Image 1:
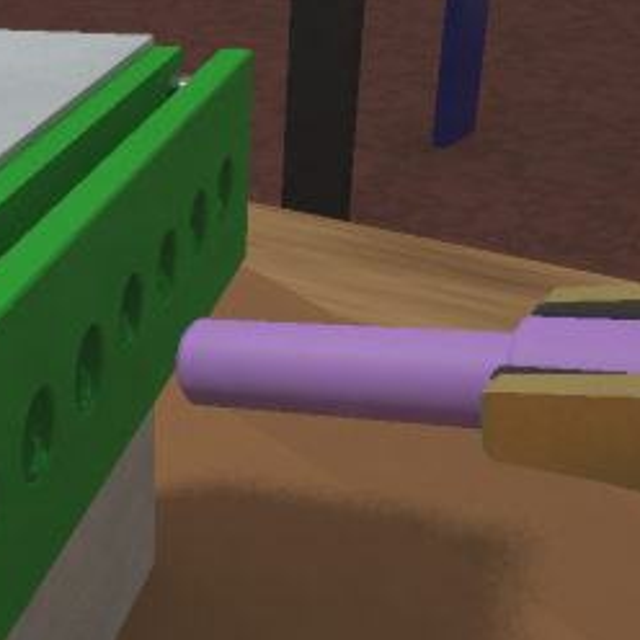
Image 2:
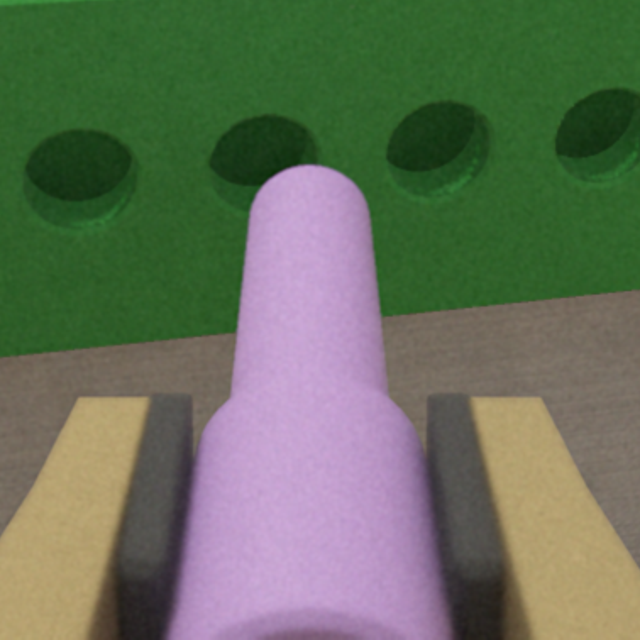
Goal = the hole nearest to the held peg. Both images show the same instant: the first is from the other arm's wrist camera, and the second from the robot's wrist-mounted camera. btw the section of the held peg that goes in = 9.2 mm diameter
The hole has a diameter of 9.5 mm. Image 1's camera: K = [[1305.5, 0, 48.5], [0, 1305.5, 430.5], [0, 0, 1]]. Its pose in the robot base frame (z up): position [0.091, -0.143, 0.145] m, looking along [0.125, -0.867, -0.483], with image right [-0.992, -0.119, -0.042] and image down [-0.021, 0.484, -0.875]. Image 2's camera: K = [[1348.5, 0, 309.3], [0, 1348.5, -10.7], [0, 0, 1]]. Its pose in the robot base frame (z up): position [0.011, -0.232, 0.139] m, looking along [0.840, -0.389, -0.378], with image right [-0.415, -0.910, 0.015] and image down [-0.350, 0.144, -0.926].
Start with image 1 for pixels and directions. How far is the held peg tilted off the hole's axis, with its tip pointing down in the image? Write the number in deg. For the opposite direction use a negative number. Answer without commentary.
+3
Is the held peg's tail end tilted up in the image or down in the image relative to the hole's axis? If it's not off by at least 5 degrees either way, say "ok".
ok
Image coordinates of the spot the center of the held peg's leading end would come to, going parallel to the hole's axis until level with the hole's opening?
(95, 350)
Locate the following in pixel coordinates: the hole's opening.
(90, 369)
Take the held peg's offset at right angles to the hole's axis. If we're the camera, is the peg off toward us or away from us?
away from us
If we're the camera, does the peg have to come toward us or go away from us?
toward us
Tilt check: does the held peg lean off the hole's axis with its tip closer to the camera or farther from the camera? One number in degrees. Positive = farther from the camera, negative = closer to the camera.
+14
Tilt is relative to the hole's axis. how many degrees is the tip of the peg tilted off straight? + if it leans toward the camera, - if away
-14°
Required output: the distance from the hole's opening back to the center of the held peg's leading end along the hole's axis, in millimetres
11.0 mm
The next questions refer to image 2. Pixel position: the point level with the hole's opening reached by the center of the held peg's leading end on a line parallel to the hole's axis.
(285, 149)
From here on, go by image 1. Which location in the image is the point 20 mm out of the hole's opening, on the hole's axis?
(271, 392)
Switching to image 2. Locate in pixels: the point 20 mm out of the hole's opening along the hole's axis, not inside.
(309, 304)
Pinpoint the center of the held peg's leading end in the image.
(309, 217)
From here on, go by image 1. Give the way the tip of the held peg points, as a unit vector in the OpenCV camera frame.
[-0.84, -0.09, 0.54]
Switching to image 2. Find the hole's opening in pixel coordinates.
(264, 167)
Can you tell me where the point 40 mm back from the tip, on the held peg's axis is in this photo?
(309, 543)
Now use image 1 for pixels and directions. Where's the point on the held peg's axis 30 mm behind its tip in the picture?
(475, 380)
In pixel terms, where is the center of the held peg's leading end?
(192, 361)
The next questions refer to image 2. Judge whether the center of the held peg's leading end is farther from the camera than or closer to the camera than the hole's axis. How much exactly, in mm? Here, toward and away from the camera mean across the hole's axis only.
Closer, 1.0 mm
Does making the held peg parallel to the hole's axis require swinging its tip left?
Yes
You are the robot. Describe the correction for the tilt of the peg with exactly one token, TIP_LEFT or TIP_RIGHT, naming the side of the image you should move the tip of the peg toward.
TIP_LEFT
